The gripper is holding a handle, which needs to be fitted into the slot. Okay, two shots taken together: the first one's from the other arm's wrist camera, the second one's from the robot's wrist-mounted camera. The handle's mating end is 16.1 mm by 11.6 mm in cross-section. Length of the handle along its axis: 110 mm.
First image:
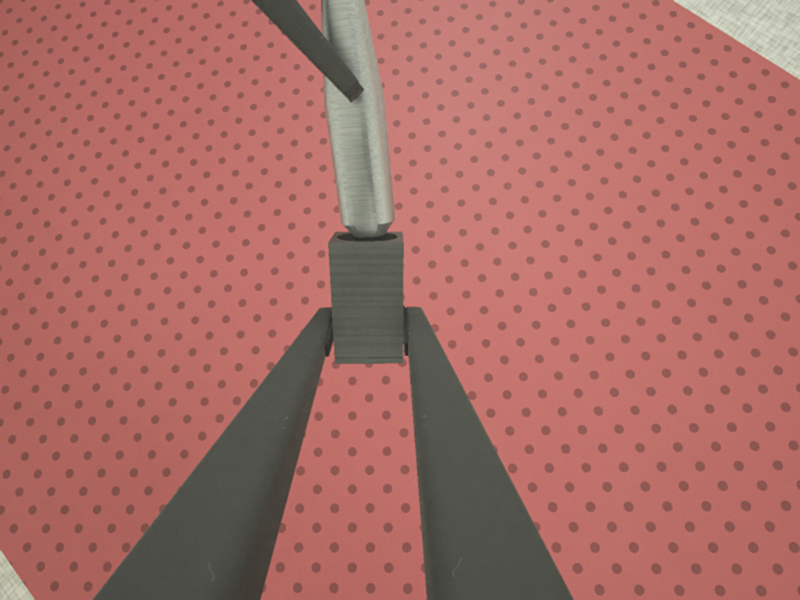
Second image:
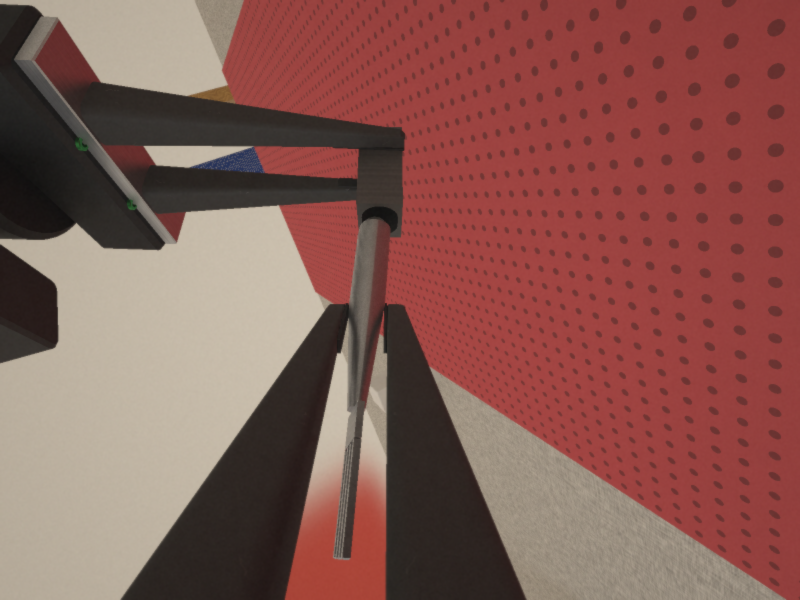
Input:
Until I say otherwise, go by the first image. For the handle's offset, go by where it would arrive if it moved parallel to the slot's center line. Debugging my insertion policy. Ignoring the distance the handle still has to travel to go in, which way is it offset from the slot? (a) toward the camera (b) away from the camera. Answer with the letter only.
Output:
a
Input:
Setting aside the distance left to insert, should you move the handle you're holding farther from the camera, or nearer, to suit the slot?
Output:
Farther
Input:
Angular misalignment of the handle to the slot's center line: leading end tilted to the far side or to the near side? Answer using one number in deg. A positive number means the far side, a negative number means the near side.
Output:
3
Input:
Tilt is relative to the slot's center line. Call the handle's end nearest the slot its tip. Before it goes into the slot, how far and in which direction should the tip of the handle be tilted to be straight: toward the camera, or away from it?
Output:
3° toward the camera
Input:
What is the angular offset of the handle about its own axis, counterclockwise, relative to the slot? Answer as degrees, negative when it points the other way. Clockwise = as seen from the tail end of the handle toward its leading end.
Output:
-12
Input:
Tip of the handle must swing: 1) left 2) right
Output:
1
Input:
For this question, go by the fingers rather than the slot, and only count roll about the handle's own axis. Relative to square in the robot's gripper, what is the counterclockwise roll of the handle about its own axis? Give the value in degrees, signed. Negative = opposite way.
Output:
-13
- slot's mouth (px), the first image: x=367, y=236
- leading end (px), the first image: x=369, y=233
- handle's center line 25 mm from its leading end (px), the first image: x=359, y=144
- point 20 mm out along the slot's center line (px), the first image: x=365, y=167
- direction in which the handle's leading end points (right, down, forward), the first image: [0.09, 0.92, 0.39]
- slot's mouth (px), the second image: x=379, y=221
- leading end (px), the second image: x=374, y=225
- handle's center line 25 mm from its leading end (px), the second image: x=369, y=279
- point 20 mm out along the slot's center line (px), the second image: x=379, y=266
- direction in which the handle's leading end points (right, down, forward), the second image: [0.05, -0.85, 0.52]
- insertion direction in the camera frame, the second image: [-0.01, -0.90, 0.44]
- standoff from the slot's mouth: 1 mm
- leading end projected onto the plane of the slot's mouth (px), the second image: x=374, y=222
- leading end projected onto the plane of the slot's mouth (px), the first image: x=369, y=237
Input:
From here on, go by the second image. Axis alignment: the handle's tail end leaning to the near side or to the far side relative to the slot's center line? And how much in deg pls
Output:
5° to the near side
